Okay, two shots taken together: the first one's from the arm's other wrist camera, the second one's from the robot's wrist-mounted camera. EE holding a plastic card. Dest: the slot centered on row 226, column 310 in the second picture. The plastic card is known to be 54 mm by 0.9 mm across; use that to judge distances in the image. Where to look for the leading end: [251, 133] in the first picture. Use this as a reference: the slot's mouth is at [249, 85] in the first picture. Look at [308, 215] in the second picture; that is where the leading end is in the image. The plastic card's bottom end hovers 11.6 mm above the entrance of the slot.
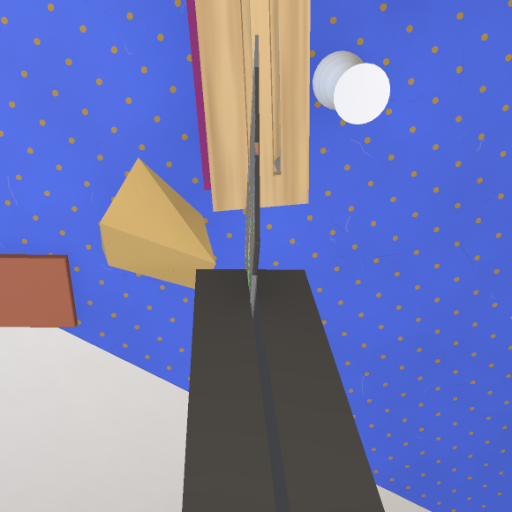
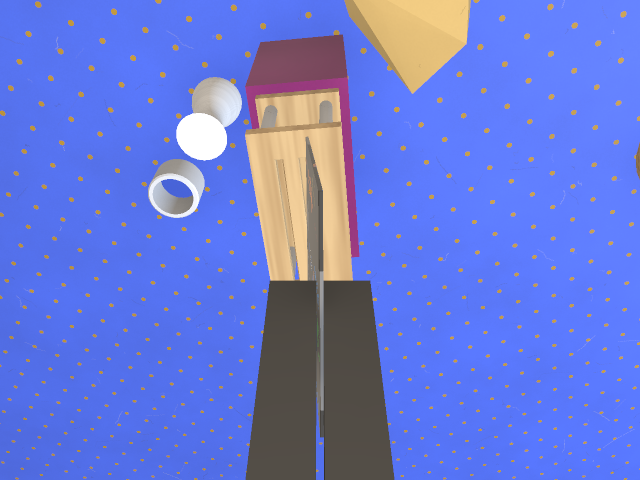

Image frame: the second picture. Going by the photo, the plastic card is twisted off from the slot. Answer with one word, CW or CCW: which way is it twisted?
CW
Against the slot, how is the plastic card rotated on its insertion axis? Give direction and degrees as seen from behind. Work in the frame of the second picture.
Clockwise 5.3°
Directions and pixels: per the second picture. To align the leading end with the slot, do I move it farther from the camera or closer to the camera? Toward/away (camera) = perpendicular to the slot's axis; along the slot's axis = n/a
Farther
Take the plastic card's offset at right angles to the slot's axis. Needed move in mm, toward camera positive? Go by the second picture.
-11.5 mm
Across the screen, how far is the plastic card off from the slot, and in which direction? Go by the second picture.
0.8 mm to the left
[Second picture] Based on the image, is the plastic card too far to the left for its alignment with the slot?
Yes
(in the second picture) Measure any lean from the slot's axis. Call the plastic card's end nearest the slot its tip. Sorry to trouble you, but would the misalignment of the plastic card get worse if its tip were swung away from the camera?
Yes
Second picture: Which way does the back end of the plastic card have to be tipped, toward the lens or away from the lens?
Away from the lens
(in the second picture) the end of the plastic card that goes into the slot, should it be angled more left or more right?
right
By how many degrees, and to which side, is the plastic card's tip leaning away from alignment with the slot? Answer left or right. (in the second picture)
2.5 degrees, left
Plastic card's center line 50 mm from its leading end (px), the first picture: [250, 238]
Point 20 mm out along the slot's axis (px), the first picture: [254, 95]
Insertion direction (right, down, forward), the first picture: [0.00, -0.54, 0.84]
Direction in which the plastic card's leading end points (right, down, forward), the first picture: [0.06, -0.76, 0.65]
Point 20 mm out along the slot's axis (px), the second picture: [308, 257]
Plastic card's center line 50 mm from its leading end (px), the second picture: [314, 263]
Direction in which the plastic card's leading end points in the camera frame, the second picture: [-0.05, -0.29, 0.96]
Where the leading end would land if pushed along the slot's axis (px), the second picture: [308, 199]
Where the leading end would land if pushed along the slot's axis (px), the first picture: [249, 125]
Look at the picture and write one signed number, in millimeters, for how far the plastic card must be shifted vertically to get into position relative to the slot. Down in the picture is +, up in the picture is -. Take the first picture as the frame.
-11.5 mm
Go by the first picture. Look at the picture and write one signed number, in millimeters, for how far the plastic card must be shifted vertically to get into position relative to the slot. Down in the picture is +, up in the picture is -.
-11.5 mm
